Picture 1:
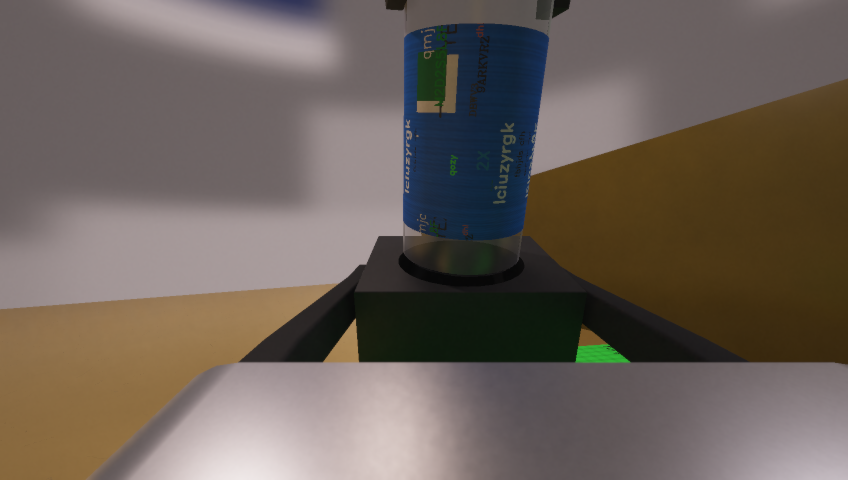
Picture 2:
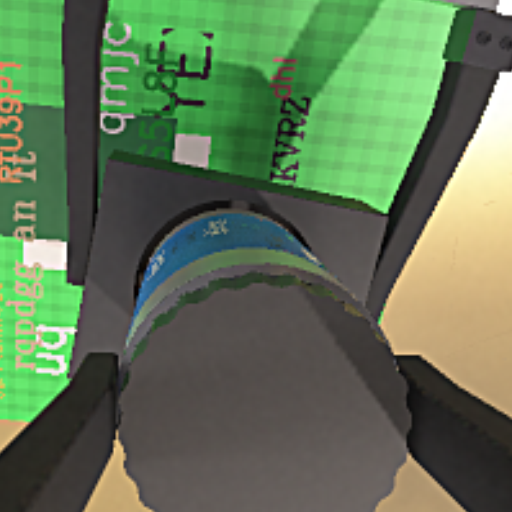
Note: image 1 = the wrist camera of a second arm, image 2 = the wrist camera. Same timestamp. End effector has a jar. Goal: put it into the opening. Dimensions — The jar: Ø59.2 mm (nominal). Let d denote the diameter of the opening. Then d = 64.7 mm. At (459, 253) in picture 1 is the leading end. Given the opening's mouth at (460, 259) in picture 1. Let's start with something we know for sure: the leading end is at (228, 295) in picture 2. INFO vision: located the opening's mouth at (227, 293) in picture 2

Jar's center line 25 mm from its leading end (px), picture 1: (463, 206)
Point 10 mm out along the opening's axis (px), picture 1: (460, 241)
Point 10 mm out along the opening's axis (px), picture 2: (229, 300)
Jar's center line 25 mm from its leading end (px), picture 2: (232, 310)
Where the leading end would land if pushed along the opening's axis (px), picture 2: (228, 292)
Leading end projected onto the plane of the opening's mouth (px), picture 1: (459, 259)

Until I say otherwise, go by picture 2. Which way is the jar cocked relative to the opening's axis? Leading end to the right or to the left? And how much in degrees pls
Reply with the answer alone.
1° right

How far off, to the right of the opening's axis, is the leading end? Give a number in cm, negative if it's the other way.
+0.03

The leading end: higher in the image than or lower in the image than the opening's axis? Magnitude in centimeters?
0.02 cm higher

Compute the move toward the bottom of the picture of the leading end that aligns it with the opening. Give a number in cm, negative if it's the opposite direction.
+0.02

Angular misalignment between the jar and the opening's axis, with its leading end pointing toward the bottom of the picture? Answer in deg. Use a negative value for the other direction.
+2
